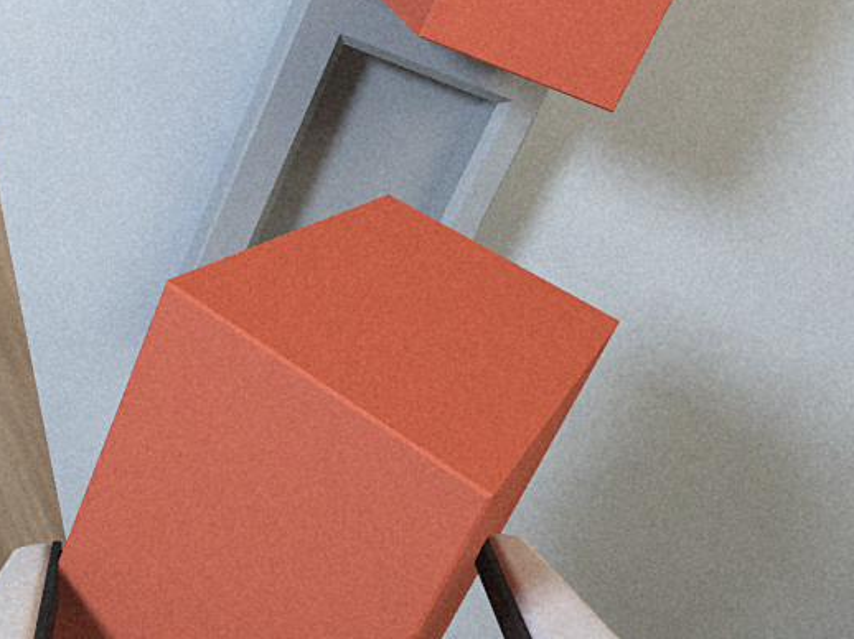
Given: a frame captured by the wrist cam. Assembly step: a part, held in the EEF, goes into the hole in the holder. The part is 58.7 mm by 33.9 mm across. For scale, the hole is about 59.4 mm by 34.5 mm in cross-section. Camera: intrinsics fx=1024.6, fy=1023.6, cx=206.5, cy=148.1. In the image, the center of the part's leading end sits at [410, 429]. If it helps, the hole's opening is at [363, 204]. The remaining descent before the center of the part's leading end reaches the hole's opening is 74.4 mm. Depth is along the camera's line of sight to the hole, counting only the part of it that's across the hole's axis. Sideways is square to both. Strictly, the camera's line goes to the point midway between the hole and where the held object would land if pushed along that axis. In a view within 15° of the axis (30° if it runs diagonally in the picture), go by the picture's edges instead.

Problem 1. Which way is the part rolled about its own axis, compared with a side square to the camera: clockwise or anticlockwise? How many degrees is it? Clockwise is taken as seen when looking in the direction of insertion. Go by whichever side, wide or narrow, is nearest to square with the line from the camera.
anticlockwise, 16 degrees
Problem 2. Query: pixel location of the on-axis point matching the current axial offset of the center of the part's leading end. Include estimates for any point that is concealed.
[443, 395]
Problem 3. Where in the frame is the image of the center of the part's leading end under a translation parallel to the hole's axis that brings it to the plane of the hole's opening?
[341, 229]
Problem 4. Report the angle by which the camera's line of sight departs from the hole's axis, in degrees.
23 degrees
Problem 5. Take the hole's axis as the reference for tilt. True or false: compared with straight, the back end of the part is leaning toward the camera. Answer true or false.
true
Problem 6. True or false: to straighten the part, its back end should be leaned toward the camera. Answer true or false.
false
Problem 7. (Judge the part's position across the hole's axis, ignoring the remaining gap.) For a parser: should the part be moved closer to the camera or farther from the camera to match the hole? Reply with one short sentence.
It should be moved closer to the camera.
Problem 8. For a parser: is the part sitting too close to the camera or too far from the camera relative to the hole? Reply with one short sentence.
It is too far from the camera.
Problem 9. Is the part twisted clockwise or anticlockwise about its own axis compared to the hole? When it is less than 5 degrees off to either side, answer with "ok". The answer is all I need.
ok
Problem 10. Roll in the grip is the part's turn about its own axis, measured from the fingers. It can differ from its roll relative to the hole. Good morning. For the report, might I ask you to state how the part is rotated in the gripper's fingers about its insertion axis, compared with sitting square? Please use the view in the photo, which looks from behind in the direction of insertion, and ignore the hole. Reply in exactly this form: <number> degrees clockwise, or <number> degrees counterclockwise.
24 degrees clockwise
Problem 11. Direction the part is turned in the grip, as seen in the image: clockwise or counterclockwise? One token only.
clockwise
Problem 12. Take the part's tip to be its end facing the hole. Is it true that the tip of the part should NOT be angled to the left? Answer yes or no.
no
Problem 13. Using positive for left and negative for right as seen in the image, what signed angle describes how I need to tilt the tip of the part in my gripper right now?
25°
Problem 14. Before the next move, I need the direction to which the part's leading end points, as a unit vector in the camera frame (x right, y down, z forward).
[0.52, -0.11, 0.85]
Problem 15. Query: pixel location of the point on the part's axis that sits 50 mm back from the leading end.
[235, 597]
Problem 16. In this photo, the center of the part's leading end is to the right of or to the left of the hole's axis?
left
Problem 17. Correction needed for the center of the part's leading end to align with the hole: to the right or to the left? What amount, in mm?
right, 6.1 mm
